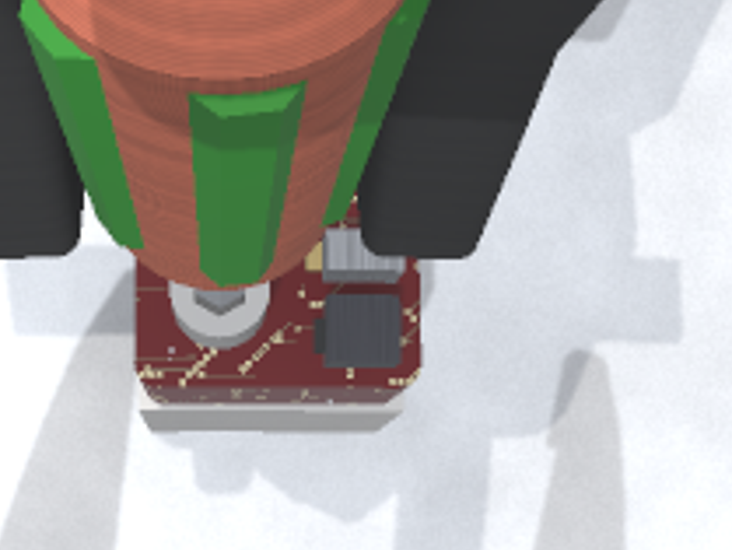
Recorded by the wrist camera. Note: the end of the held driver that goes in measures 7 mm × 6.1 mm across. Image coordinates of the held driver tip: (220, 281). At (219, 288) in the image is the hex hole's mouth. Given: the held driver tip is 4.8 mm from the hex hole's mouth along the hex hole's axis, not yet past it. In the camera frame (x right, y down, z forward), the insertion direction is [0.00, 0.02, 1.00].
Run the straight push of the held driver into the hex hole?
Yes. It's lined up and straight, so slide it straight in.
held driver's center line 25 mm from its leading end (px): (220, 227)
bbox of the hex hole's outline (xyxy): [194, 261, 245, 315]
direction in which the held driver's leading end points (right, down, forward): [0.00, 0.02, 1.00]
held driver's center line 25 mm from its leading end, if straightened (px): (220, 228)
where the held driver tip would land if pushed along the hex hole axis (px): (220, 289)
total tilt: 0°
